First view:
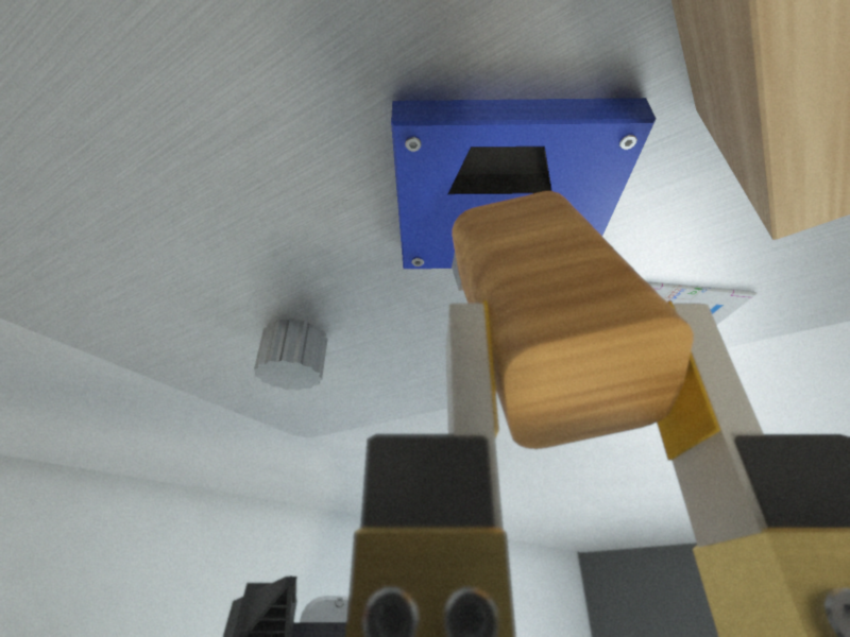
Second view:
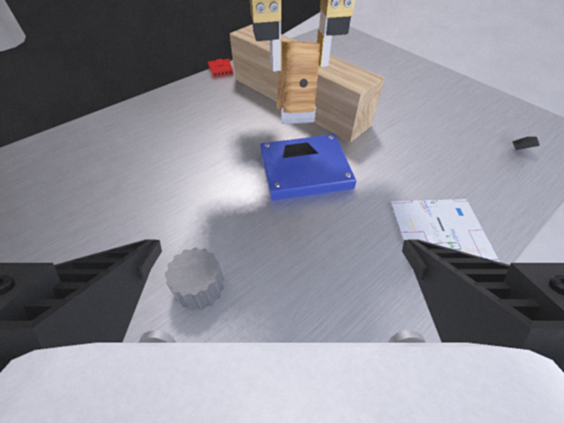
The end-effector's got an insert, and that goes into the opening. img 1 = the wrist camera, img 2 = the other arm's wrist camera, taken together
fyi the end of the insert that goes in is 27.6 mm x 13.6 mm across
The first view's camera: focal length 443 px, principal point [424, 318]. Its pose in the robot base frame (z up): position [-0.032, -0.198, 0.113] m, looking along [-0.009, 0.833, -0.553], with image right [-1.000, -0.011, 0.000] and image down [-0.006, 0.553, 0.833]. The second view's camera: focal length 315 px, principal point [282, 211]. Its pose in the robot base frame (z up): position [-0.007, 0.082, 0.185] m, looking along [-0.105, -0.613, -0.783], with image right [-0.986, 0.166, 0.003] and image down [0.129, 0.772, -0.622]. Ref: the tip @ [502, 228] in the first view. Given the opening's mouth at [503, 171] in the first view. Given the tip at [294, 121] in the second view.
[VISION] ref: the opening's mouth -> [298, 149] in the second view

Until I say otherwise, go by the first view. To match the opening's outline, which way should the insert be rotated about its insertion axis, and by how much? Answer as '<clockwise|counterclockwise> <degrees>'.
clockwise 9.4
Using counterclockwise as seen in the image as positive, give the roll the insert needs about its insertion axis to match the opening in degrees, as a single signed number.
-9.4
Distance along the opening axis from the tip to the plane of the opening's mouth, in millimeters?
26.1 mm
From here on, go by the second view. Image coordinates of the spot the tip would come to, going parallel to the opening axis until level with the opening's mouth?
[293, 147]
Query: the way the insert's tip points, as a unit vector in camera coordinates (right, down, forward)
[-0.05, 0.86, 0.51]
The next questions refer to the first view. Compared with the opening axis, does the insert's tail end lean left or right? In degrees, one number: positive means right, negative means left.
10.8
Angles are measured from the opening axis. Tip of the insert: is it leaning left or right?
Left.
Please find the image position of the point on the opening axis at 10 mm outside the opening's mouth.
[507, 195]
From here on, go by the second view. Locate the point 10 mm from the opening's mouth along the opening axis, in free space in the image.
[299, 140]
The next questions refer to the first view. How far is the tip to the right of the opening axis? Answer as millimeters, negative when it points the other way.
-2.3
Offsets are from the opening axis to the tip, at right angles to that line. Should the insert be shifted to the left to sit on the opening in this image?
No
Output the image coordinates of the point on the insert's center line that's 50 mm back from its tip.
[584, 369]
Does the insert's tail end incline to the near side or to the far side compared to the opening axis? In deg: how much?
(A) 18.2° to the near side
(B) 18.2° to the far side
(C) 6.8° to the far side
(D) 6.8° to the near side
A
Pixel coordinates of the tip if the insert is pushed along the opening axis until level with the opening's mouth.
[493, 159]
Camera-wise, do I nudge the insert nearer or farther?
farther
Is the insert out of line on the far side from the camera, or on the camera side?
On the camera side, 4.6 mm.
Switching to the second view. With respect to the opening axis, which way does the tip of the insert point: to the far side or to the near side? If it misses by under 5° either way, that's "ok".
Near side
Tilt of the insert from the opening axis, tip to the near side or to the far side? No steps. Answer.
Near side
